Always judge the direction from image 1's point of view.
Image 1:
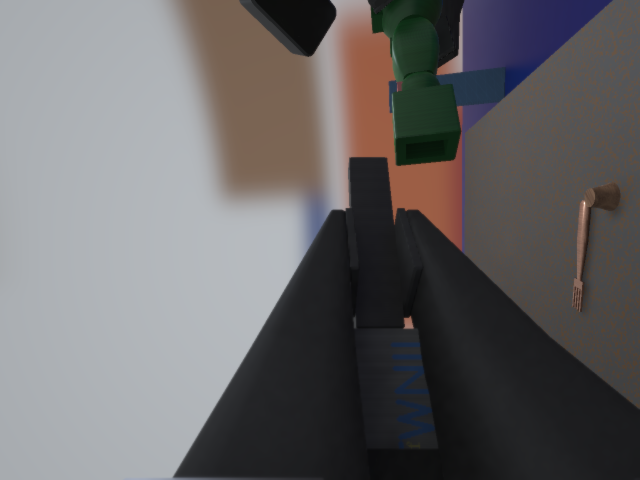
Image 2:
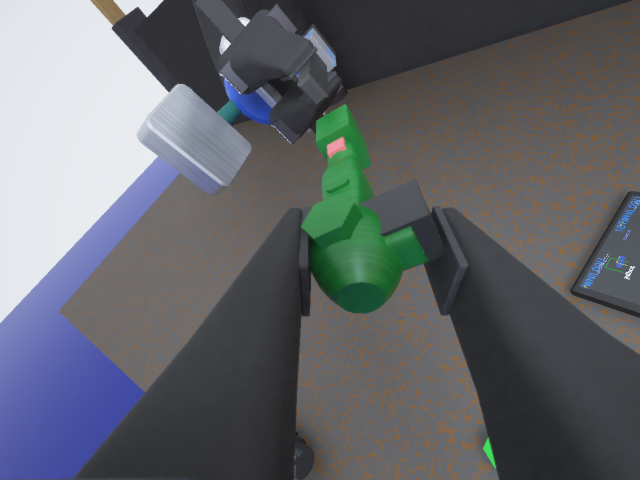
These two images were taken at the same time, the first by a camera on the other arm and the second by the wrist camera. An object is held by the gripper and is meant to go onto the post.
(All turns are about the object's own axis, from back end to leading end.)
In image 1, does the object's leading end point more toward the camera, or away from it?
Toward

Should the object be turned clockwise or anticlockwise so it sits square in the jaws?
Anticlockwise

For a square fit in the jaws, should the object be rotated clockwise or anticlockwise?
Anticlockwise
